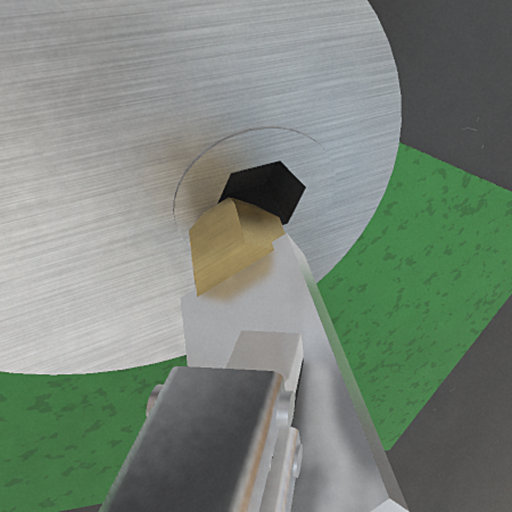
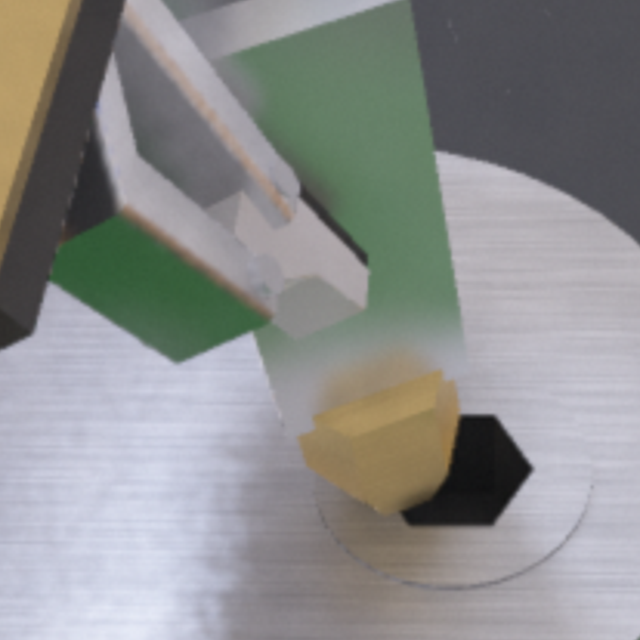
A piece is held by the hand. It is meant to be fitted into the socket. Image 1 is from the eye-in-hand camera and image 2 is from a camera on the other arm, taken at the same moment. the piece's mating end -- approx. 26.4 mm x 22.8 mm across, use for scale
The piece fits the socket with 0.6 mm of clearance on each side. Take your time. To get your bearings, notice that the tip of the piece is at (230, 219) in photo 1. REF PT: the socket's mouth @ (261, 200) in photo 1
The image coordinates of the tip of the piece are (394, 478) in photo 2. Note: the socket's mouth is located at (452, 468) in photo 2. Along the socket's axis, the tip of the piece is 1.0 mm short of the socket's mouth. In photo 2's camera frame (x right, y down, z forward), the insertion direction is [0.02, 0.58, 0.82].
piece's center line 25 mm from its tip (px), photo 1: (245, 280)
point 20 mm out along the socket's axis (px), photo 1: (283, 242)
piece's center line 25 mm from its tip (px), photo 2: (368, 376)
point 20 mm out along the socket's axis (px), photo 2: (448, 390)
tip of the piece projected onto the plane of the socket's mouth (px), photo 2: (394, 481)
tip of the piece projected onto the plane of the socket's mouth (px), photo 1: (229, 217)
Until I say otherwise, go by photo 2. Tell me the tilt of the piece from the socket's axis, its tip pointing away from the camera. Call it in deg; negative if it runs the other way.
-2
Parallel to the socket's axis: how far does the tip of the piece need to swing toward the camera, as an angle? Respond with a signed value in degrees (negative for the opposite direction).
-2
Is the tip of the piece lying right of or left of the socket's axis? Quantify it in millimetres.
9.9 mm left
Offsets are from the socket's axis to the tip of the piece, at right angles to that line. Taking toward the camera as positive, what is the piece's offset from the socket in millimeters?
1.9 mm
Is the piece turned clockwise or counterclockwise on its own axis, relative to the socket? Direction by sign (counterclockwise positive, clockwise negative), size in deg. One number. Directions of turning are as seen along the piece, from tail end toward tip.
23
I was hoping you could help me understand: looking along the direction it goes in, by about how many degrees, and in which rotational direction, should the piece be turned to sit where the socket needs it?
23° clockwise
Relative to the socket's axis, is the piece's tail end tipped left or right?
left
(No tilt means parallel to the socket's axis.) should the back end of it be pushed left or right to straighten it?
right
